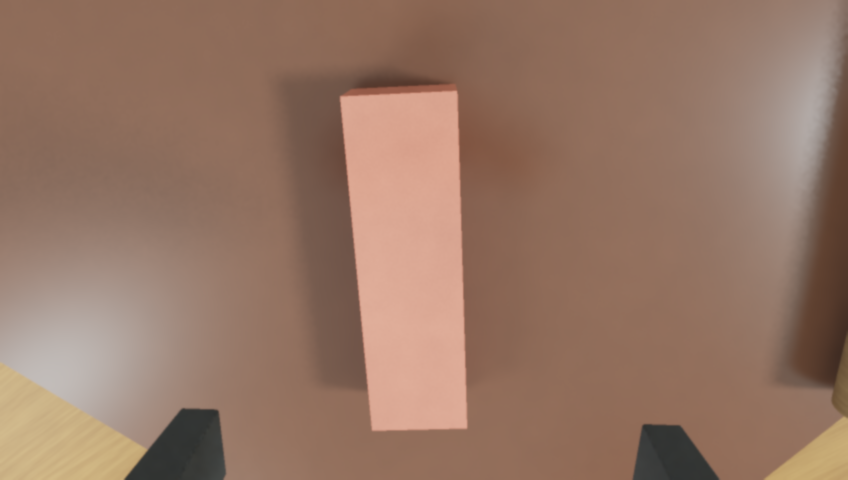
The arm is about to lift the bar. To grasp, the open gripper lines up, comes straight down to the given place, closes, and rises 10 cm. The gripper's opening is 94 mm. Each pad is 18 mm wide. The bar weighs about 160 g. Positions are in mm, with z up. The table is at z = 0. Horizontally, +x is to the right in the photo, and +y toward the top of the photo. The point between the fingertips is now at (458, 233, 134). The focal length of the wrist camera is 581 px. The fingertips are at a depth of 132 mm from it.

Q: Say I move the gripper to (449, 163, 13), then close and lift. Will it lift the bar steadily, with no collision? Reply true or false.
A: true

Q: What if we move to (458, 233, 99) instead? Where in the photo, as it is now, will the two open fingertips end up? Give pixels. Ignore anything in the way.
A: (266, 361) and (596, 371)

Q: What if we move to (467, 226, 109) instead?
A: (290, 404) and (637, 416)

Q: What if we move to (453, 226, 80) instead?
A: (267, 349) and (563, 359)

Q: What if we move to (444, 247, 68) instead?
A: (245, 272) and (533, 281)

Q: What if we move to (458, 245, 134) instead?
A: (216, 400) and (642, 414)
